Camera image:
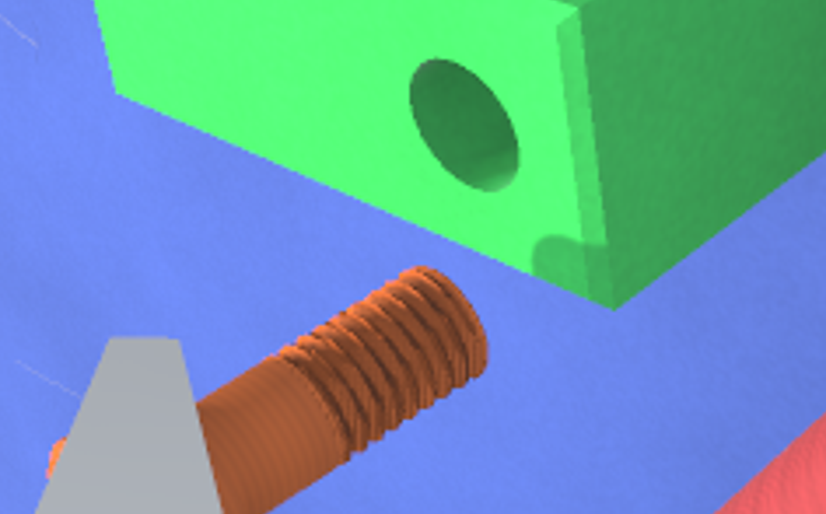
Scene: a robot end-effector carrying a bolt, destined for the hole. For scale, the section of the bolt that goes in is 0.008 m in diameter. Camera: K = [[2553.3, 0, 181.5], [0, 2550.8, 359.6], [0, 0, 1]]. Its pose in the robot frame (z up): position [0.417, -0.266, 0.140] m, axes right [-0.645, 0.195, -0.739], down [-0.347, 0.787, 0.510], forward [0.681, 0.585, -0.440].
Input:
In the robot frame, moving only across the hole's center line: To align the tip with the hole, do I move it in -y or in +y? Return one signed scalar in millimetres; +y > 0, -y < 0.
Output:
-7.7
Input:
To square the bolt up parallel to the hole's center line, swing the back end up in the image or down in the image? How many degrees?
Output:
down, 3°
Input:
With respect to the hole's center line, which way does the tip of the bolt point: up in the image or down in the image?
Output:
down
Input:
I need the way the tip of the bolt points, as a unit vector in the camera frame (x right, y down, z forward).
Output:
[0.80, -0.50, 0.33]
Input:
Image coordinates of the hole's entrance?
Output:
(463, 125)
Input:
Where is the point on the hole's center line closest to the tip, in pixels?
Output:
(371, 188)
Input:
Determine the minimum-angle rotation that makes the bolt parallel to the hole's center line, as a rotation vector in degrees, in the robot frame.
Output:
[2, -7, 0]
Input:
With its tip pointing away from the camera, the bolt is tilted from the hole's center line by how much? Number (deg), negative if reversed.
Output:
-7
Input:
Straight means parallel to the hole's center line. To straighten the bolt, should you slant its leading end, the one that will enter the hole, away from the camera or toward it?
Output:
away
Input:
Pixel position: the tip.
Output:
(449, 318)
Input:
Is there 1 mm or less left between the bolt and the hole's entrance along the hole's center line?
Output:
no
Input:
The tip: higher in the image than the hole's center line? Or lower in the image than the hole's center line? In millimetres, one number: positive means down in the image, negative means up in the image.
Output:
9.2
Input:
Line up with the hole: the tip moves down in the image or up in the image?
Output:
up
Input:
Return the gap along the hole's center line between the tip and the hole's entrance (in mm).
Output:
8.0 mm
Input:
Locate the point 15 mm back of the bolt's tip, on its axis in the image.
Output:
(254, 443)
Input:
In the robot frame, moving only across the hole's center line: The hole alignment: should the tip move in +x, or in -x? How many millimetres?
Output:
+x, 5.1 mm
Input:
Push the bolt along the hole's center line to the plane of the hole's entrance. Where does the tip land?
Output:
(539, 253)
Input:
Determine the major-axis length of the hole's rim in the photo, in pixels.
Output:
150 px
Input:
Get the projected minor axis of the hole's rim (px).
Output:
85 px
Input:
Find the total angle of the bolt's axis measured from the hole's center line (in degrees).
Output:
7°
